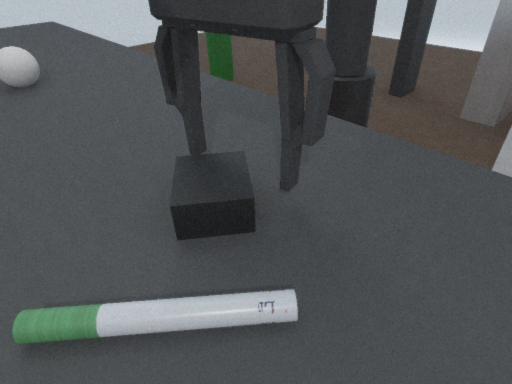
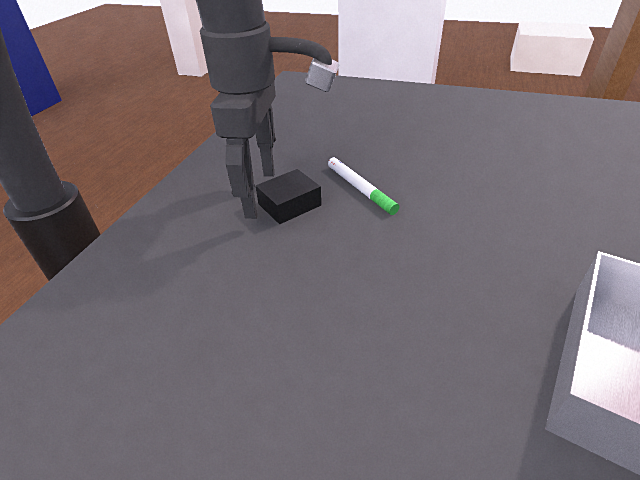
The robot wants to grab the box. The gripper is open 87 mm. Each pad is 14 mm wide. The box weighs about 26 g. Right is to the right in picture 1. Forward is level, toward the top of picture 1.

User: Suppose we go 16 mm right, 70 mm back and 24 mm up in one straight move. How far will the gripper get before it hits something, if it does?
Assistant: About 24 mm
